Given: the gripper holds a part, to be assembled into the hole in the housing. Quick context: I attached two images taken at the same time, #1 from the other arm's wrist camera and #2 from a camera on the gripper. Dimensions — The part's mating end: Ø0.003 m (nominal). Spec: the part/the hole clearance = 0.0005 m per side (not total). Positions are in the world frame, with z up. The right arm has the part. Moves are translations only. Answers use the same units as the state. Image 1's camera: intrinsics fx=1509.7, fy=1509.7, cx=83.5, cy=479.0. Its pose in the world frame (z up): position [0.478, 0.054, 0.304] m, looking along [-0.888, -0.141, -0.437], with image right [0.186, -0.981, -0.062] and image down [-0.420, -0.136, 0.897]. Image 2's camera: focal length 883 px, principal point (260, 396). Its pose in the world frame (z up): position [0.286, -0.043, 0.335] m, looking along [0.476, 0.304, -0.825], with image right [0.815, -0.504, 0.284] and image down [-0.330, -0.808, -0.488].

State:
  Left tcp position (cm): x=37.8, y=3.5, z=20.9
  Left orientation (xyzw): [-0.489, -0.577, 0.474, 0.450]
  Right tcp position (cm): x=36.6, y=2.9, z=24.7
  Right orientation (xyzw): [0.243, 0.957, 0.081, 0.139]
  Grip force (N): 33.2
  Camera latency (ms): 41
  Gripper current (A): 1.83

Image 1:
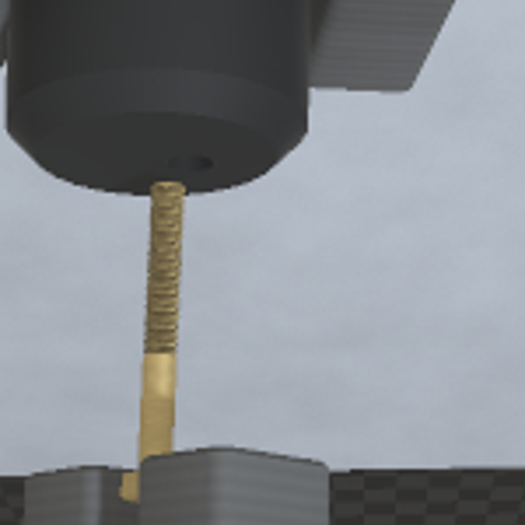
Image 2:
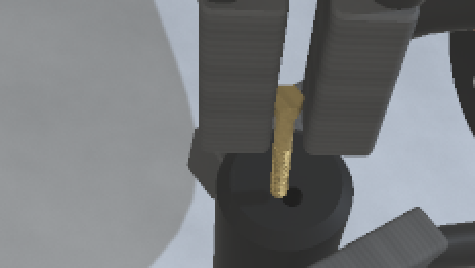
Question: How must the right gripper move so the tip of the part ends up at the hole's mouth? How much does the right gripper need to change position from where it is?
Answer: x=0.2, y=-0.1, z=-0.1
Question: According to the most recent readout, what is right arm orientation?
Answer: [0.243, 0.957, 0.081, 0.139]
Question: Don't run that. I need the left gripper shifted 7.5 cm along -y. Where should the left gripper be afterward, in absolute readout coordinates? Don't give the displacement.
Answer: x=37.8, y=-4.0, z=20.9
